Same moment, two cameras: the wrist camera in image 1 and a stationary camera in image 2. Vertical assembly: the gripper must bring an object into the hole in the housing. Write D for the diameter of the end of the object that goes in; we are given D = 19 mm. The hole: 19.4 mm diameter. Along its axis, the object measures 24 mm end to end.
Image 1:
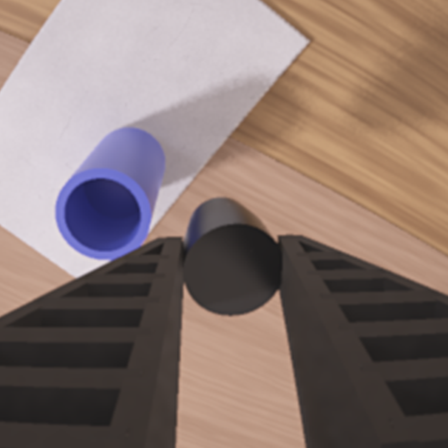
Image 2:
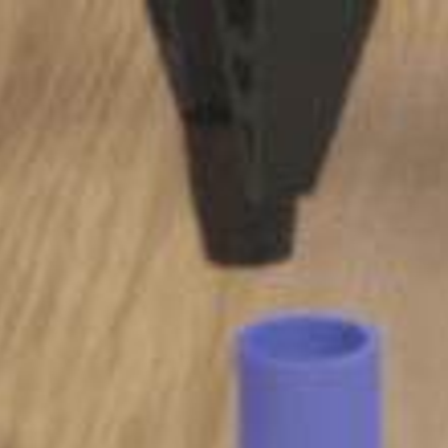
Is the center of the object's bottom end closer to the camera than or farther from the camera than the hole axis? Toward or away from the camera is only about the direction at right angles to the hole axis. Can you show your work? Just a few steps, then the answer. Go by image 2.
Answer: Image 2: leading end at x=249, y=257, hole at x=308, y=339
Image 1: leading end at x=220, y=227, hole at x=102, y=215
Let g be the gap along the axis, d the offset away from image 2's camera, and s the offset to the right in image 2
s ≈ -9.5 mm
In image 2 it looks 13.7 mm out along the axis: 0.94 g + 0.35 d = 13.7
In image 1 it looks 25.8 mm across the axis (right is positive): 0.99 d + 0.12 s = 25.8
Solving: g = 4.4 mm, d = 27.2 mm
=> Farther

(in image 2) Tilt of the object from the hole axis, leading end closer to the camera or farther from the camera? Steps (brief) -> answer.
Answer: Leading end at x=249, y=257
10 mm back along its center line: x=245, y=198
If it were straight, that would be at x=248, y=199
The difference has a component of 1.6 px farther from the camera
At about 1.95 px/mm, that's 1.6 / 1.95 = 0.8 mm
Its tail end leans asin(0.8 / 10) = 5° that way, so its leading end points closer to the camera
=> Closer
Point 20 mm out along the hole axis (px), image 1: x=85, y=248
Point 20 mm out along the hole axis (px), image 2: x=306, y=220
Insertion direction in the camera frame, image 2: [0.00, 0.85, 0.52]
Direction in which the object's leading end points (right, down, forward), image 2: [0.04, 0.89, 0.45]
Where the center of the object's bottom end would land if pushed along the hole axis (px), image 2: x=249, y=283
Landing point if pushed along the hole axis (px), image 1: x=219, y=220
